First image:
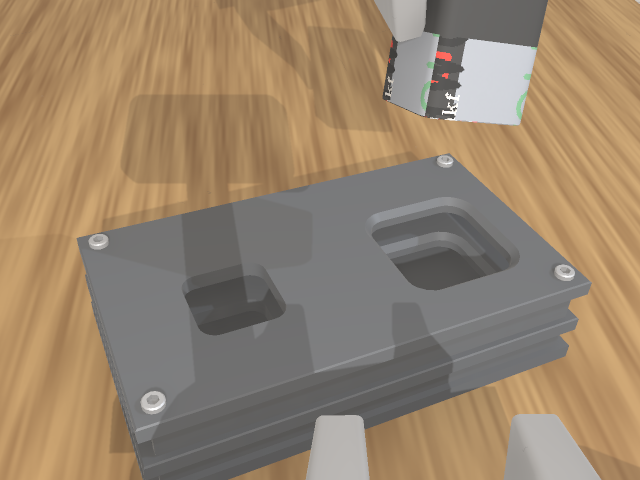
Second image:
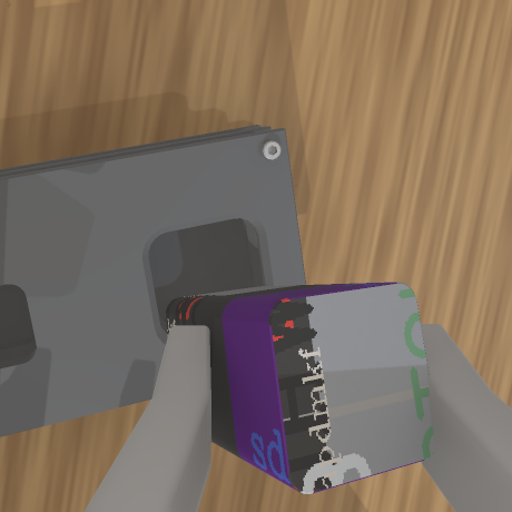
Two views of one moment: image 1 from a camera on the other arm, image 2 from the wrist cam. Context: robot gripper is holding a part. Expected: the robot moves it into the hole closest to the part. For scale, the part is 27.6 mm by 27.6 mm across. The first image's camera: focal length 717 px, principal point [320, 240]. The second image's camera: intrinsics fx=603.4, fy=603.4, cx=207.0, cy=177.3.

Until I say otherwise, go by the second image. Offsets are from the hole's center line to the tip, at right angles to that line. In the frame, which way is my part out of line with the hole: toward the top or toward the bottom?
bottom
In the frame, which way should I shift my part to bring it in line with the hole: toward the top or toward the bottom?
top
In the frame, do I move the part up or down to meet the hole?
up
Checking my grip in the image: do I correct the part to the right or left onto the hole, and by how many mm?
Right, 5.8 mm
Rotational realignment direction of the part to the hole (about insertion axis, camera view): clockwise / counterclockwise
counterclockwise
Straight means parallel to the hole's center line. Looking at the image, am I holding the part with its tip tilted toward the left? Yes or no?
Yes
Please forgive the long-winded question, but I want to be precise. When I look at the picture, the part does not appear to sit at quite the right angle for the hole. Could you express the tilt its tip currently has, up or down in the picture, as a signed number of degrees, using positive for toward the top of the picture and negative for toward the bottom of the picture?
-17°
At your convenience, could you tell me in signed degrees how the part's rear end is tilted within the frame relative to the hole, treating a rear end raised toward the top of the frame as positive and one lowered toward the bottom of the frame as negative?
+17°
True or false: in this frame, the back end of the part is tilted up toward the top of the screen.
True
